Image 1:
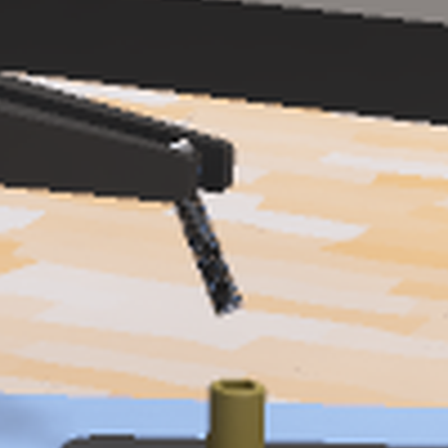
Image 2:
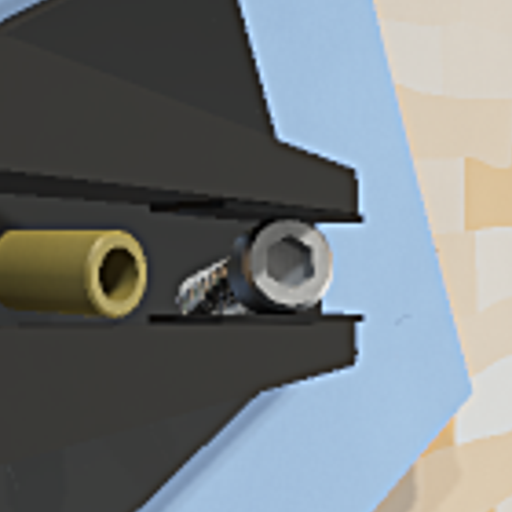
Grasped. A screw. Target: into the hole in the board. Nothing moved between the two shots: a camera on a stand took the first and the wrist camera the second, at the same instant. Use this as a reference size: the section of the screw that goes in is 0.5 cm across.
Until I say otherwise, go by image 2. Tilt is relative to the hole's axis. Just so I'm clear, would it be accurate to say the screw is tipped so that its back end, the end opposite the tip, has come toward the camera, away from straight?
Yes
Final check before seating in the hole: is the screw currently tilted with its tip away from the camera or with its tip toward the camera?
It is tilted with its tip 33° away from the camera.
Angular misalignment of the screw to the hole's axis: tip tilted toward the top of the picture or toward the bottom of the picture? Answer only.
down
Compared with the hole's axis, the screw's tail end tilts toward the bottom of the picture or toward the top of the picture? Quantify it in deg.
up, 8°
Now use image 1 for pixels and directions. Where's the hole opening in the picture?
(237, 385)
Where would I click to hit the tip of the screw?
(230, 310)
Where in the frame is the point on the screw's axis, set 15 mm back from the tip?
(195, 221)
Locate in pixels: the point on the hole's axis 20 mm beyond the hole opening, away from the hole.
(243, 262)
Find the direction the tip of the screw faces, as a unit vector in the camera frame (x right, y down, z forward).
[0.36, 0.93, -0.10]
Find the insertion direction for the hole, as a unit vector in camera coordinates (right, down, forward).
[-0.03, 0.95, 0.31]
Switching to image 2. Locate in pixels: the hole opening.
(118, 274)
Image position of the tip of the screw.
(201, 300)
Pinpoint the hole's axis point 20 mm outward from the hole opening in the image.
(264, 280)
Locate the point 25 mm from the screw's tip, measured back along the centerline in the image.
(281, 266)
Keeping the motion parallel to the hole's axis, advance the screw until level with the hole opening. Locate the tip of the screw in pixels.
(112, 295)
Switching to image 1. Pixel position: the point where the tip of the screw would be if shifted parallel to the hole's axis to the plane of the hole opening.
(226, 387)
